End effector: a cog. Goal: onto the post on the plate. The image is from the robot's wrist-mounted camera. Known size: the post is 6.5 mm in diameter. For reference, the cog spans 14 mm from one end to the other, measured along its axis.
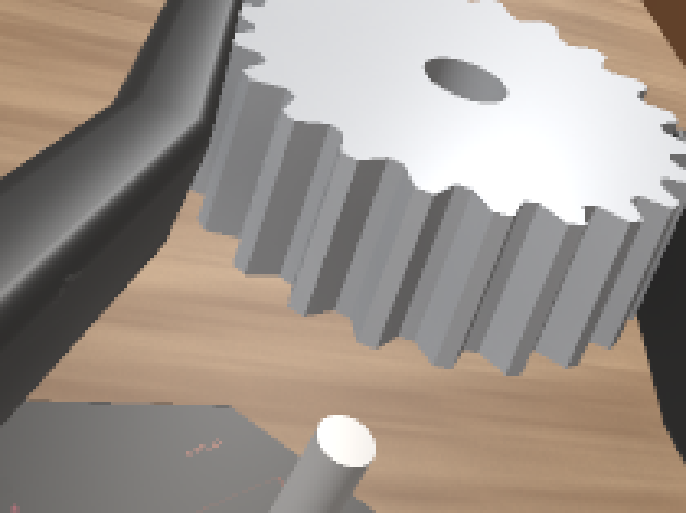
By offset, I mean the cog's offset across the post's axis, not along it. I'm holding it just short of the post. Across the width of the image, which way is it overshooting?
To the left.
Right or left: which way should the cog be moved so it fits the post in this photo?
right
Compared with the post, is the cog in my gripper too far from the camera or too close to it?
It's too close to the camera.
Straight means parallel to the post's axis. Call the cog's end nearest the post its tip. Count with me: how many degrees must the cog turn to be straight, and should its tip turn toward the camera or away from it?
4 degrees, away from the camera.
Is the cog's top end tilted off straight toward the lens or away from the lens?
Away from the lens, 4 degrees.
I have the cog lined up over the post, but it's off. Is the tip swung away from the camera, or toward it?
Toward the camera.
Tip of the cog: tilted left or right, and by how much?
Right by 8°
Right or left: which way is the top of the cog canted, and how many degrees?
Left, 8 degrees
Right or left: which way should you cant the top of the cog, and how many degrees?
Right, 8 degrees
